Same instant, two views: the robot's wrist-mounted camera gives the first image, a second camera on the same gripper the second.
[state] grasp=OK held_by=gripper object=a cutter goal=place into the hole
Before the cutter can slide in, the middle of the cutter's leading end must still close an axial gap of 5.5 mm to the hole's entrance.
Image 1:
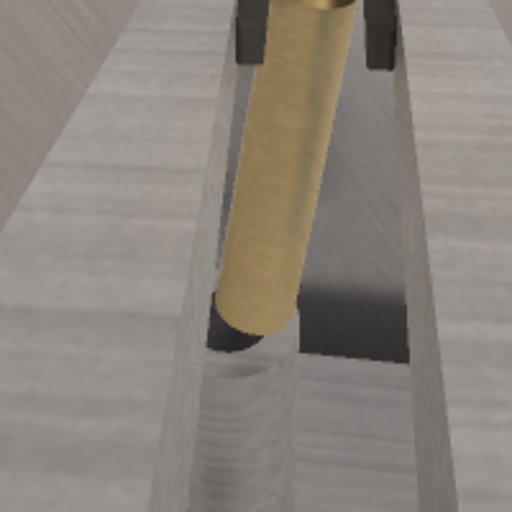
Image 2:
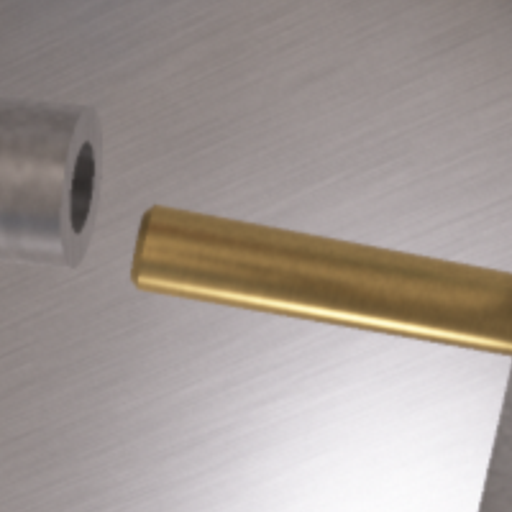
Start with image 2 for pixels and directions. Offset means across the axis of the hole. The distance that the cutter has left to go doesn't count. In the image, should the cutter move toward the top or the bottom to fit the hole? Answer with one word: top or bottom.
top
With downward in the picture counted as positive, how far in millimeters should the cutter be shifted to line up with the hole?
-5 mm
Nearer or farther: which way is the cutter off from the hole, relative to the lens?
Nearer
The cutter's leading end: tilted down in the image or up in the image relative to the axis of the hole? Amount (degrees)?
Up, 4.5°
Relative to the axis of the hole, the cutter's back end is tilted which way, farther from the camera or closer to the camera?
Farther
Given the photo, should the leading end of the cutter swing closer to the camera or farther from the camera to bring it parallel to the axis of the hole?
Farther
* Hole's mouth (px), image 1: [228, 319]
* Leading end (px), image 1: [253, 309]
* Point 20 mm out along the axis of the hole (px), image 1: [227, 164]
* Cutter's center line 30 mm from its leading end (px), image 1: [302, 50]
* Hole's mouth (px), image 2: [82, 187]
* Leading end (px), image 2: [137, 245]
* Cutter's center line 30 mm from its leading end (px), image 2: [469, 306]
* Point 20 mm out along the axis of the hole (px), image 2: [310, 213]
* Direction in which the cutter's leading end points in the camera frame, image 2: [-0.95, -0.19, -0.25]
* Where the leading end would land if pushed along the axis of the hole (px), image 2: [73, 238]
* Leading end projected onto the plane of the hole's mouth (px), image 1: [253, 350]
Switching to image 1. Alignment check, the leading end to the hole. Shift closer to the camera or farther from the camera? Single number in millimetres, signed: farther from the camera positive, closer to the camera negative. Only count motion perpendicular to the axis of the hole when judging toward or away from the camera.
4
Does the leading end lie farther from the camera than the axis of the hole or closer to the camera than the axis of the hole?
Closer
